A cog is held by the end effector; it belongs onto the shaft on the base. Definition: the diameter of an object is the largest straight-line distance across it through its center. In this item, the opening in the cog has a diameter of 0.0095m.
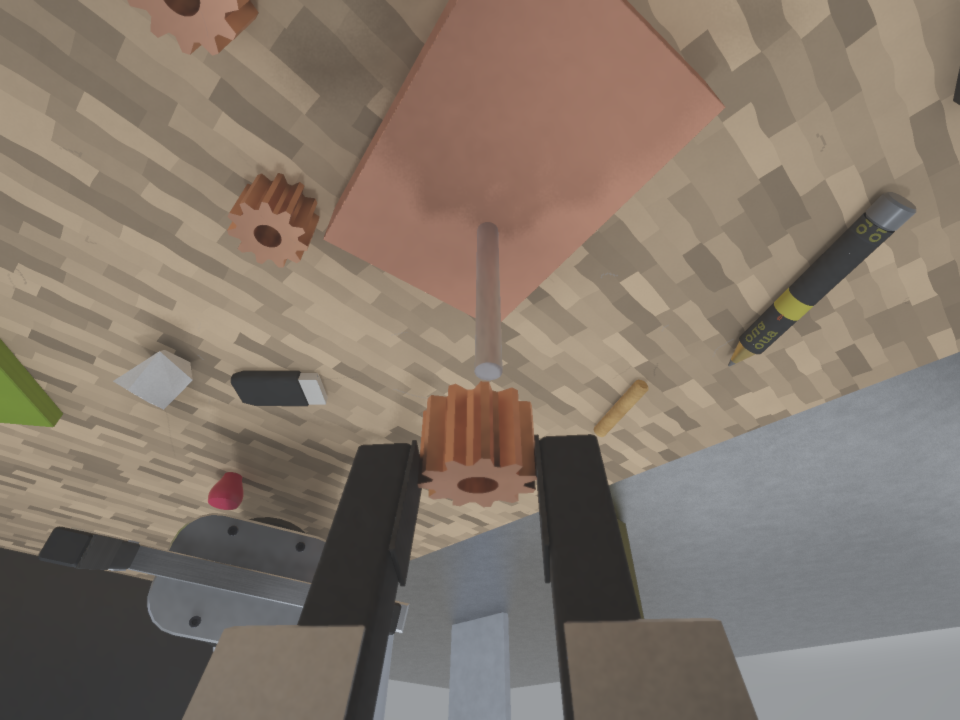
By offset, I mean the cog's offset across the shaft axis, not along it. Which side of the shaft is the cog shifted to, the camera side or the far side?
The far side, 3.3 mm.
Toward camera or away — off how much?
3.3 mm away from the camera.
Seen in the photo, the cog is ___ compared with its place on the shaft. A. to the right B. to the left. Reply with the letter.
B
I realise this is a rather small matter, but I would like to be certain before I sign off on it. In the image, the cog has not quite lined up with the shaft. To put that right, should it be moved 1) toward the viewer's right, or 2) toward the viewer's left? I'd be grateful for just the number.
1
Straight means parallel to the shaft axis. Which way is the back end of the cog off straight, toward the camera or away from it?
Away from the camera, by 3.9°.
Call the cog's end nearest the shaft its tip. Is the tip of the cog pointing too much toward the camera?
Yes
